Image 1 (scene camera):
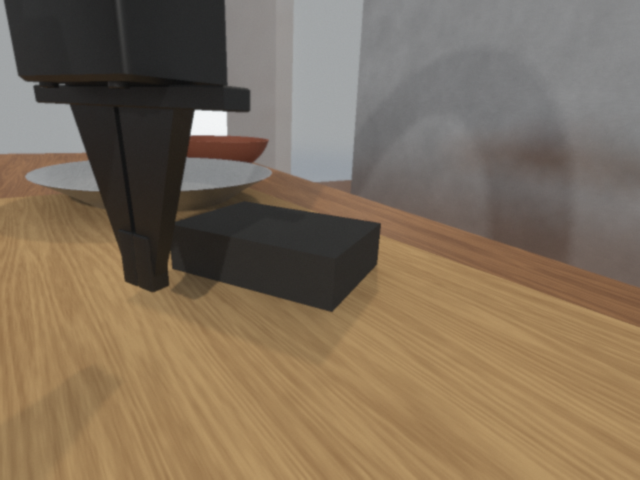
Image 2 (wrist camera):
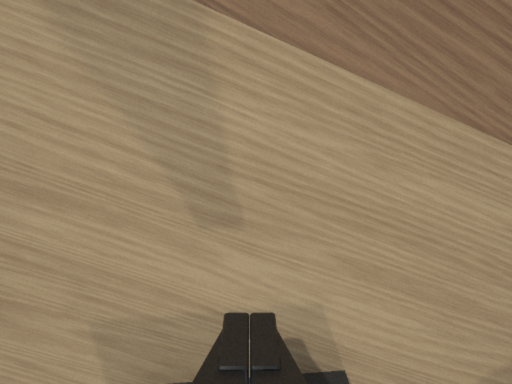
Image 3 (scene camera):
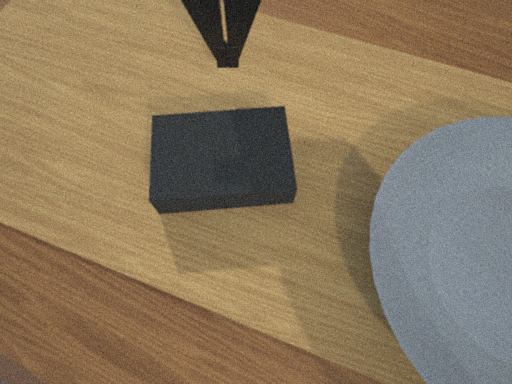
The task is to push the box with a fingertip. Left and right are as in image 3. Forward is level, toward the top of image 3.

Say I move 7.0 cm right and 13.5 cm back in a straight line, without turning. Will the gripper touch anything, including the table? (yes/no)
yes
